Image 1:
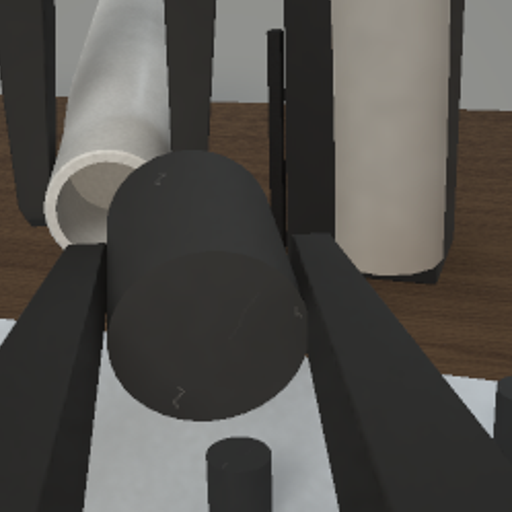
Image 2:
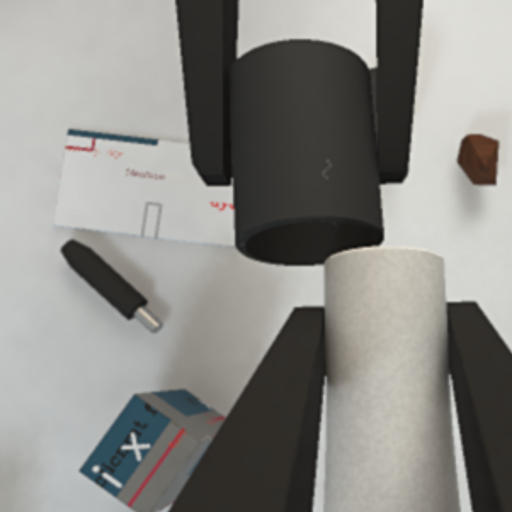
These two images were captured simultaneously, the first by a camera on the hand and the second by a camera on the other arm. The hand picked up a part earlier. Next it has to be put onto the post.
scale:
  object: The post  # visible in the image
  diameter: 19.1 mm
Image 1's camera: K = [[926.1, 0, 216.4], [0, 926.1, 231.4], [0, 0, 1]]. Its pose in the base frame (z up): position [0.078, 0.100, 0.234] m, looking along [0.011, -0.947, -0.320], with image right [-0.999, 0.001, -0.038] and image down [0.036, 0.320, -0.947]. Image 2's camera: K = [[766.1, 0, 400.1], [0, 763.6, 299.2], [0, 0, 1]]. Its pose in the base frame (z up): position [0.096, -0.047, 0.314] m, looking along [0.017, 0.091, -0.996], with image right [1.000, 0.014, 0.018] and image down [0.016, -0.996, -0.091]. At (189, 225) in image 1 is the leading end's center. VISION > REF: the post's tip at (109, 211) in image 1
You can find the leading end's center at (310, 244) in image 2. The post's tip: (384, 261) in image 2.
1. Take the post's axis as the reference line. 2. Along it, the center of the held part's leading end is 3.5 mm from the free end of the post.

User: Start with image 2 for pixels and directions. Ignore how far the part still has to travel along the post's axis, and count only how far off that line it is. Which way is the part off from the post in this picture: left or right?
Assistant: left
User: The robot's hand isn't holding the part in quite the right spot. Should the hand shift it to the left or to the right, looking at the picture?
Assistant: It should shift it to the right.
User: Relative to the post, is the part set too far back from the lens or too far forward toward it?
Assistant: Too far back from the lens, 1.8 mm.
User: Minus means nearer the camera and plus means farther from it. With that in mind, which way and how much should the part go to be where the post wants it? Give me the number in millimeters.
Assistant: -1.8 mm
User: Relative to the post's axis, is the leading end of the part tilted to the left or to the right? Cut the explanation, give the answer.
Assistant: Right
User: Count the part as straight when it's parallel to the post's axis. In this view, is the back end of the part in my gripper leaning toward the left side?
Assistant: Yes
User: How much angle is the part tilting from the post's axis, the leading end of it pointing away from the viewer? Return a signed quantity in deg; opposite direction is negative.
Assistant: -3
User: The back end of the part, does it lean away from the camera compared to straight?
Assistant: Yes
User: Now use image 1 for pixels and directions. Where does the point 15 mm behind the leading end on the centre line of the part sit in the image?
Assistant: (198, 277)
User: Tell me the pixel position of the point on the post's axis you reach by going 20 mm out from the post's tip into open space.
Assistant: (100, 273)
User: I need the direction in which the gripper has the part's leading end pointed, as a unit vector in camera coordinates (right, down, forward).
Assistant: [-0.11, -0.46, 0.88]
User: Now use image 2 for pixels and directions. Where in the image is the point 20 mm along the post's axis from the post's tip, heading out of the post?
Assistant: (380, 143)
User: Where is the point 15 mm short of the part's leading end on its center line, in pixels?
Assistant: (305, 158)
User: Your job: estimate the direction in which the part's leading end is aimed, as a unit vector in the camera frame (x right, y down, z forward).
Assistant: [0.09, 0.97, -0.24]
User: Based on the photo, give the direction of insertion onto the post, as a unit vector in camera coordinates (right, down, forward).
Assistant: [0.04, 0.98, -0.20]
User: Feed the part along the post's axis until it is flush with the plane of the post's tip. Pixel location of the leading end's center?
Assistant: (311, 265)
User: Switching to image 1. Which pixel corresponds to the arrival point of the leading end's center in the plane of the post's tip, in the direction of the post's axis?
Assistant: (188, 215)
